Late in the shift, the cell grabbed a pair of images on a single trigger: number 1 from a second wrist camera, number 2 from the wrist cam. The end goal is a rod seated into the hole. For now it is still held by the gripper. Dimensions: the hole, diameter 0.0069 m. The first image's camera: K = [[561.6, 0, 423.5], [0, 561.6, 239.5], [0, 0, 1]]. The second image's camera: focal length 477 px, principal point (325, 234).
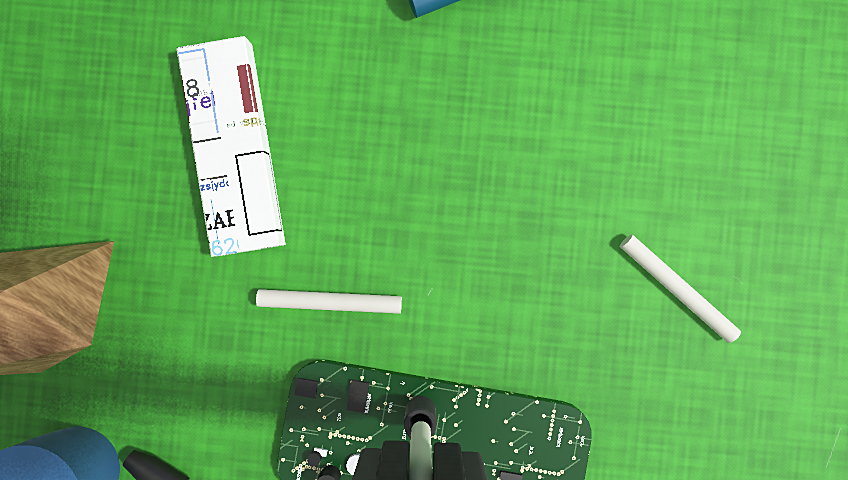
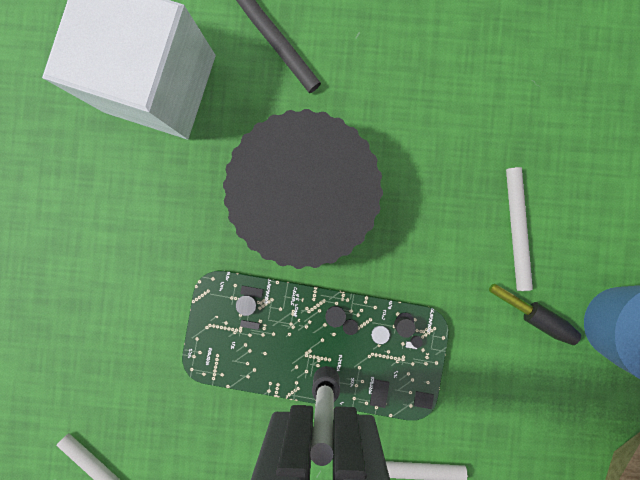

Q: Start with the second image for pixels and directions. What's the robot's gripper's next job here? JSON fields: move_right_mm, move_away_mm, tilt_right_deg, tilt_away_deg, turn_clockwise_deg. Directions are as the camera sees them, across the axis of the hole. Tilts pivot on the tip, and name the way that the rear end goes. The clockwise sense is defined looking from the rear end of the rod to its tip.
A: {"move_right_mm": 0.3, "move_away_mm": 0.3, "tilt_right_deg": 0, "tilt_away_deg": 0, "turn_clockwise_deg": 0}
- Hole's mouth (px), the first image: (420, 425)
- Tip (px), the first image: (421, 430)
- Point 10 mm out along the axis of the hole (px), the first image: (419, 436)
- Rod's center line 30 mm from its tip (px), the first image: (420, 472)
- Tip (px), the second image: (325, 393)
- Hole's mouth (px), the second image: (326, 390)
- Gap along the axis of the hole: 4.3 mm
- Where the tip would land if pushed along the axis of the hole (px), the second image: (325, 390)
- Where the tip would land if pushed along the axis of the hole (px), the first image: (421, 426)
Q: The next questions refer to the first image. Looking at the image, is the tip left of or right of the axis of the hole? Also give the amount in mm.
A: Right, 0.3 mm
